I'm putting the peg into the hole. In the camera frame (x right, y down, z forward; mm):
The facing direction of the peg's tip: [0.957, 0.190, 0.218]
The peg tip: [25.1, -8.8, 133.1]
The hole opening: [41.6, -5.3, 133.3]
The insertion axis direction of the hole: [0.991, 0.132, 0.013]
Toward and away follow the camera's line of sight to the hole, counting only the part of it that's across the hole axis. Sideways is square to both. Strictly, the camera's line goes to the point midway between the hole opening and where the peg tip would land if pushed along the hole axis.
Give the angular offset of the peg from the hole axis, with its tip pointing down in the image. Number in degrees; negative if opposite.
5
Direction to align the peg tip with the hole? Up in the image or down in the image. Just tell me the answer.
down
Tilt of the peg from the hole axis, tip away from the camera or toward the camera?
away
